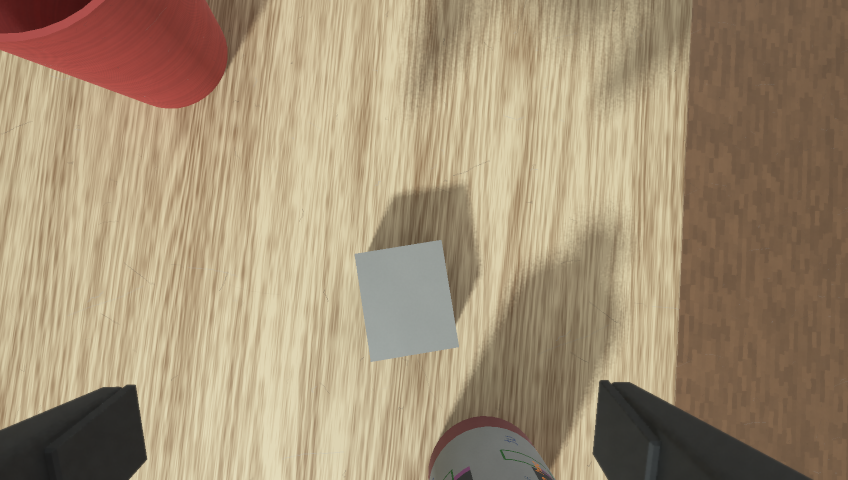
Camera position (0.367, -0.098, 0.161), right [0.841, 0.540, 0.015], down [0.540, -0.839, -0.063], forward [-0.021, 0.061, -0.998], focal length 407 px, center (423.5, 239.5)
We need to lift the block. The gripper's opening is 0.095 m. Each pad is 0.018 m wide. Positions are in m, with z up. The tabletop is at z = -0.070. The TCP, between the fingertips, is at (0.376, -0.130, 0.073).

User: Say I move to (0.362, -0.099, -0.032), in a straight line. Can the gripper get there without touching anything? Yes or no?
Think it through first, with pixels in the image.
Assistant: Path of the gripper's tip: (370, 419) to (408, 263)
Height above the table: 0.143 m to 0.038 m
Nothing is in the way.
Answer: Yes

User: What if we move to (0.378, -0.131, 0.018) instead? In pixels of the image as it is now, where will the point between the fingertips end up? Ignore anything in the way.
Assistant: (391, 365)

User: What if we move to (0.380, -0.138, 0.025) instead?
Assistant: (383, 392)

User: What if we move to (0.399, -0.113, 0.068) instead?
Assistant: (502, 400)

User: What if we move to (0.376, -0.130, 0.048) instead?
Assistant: (381, 384)
